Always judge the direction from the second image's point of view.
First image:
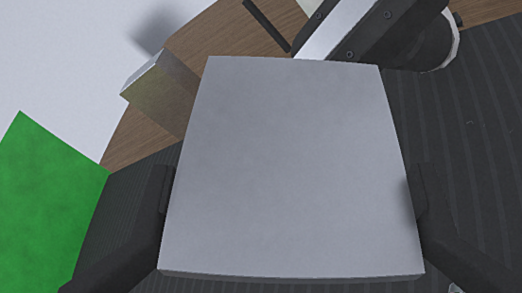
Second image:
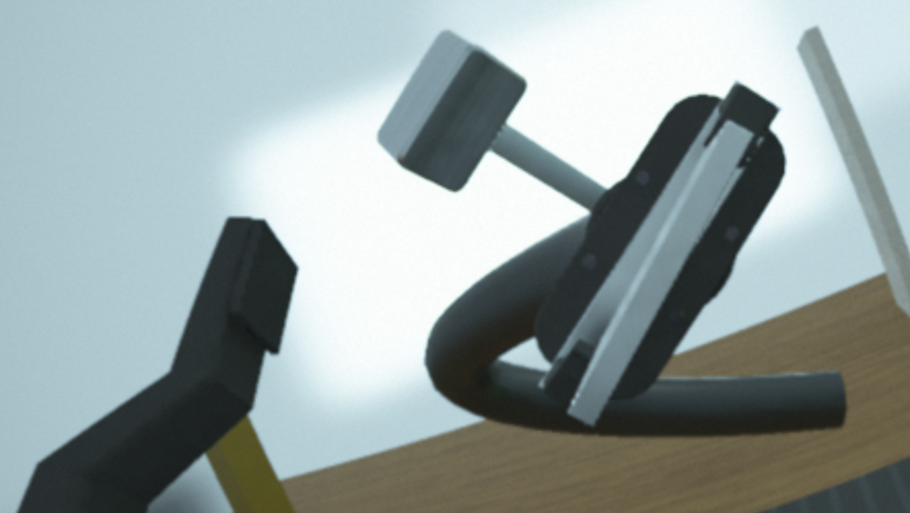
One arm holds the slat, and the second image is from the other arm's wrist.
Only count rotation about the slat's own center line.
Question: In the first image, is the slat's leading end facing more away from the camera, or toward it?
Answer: Away

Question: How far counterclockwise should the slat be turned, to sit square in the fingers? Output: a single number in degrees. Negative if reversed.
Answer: -4.1

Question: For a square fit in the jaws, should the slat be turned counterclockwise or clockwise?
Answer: Clockwise
